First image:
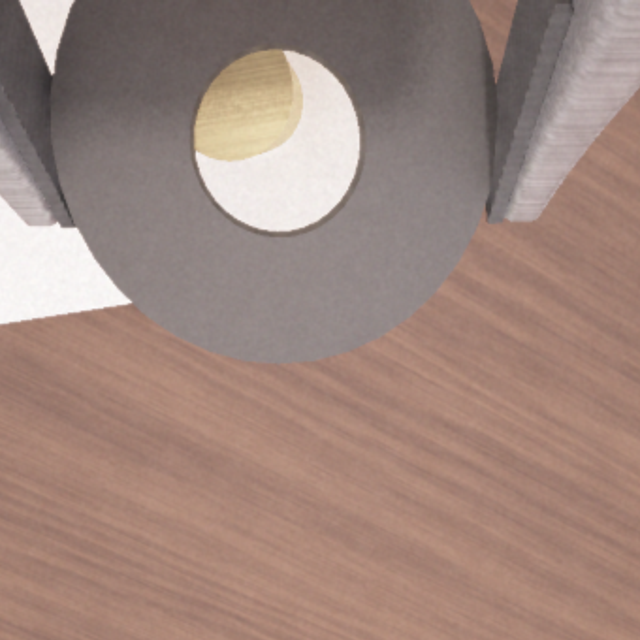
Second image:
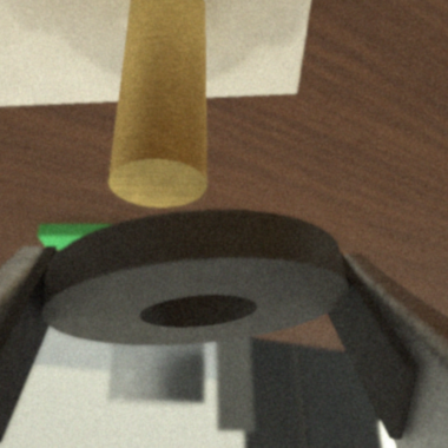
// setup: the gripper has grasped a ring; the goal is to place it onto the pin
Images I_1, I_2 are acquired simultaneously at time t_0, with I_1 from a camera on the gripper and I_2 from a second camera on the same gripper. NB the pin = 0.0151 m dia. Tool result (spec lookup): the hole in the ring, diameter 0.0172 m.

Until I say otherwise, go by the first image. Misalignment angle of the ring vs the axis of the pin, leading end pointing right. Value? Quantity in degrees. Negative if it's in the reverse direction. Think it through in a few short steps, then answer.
Leading end at (277,144)
10 mm back along its center line: (279,145)
If it were straight, that would be at (271,146)
The difference has a component of 7.9 px right
At about 10.77 px/mm, that's 7.9 / 10.77 = 0.7 mm
Its back end leans asin(0.7 / 10) = 4° that way, so its leading end points left
=> -4

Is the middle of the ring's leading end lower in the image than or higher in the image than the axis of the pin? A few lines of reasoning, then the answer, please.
Leading end at (277,144), pin at (227,90)
Gap along the axis ≈ 11.9 mm
Pushed straight on, it lands at (283,142)
Its miss has a component of 52.6 px down in the image
Scale that way ≈ 9.6 px/mm
Offset = 52.6 / 9.6 = 5.5 mm
=> Lower

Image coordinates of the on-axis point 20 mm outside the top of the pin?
(202,80)

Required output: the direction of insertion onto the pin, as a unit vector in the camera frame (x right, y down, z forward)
[0.01, -0.43, 0.90]

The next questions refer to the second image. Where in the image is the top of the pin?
(158,185)

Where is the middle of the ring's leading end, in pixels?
(196,272)

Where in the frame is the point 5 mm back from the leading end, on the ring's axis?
(198,305)

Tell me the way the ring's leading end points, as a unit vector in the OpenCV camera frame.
[-0.08, -0.85, 0.52]

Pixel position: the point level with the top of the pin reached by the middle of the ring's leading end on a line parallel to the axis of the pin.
(196,203)
